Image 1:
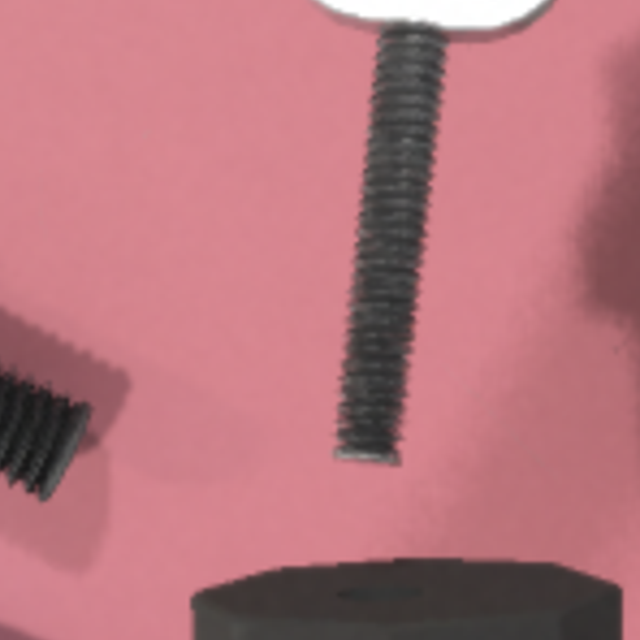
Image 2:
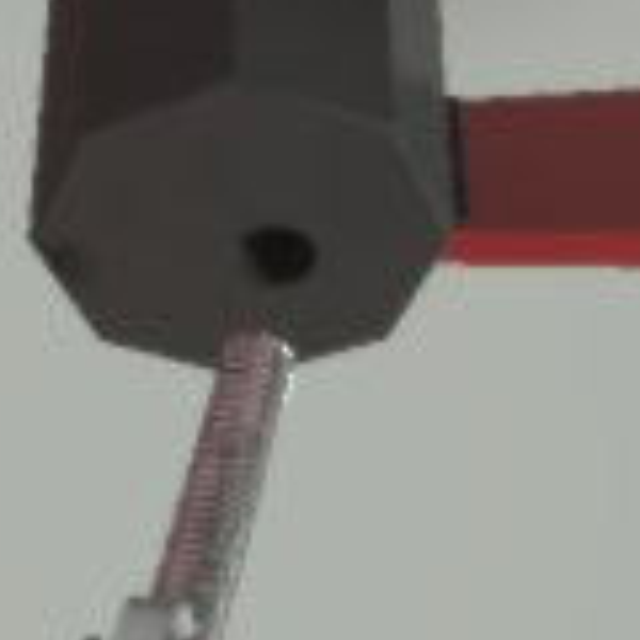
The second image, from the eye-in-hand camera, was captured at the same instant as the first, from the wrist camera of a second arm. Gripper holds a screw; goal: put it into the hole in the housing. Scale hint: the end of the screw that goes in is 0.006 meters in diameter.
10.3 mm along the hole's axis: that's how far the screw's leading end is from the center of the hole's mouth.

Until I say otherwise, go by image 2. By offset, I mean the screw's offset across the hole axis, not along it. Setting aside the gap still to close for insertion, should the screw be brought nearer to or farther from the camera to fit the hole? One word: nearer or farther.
nearer
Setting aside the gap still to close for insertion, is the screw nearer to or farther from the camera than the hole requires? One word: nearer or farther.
farther
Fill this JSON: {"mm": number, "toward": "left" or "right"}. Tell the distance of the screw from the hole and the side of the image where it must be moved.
{"mm": 1.2, "toward": "right"}
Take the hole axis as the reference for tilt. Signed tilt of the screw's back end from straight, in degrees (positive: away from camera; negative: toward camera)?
-8°
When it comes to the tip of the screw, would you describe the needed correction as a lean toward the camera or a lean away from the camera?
Toward
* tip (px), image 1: [365, 462]
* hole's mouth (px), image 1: [380, 593]
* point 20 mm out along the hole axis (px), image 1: [372, 339]
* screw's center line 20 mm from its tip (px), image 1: [394, 210]
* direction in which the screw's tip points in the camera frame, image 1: [-0.12, 0.99, 0.03]
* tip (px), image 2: [259, 357]
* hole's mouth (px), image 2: [274, 256]
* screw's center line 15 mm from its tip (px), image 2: [223, 484]
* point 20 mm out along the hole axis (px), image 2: [273, 442]
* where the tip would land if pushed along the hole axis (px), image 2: [260, 264]
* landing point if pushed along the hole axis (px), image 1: [369, 591]
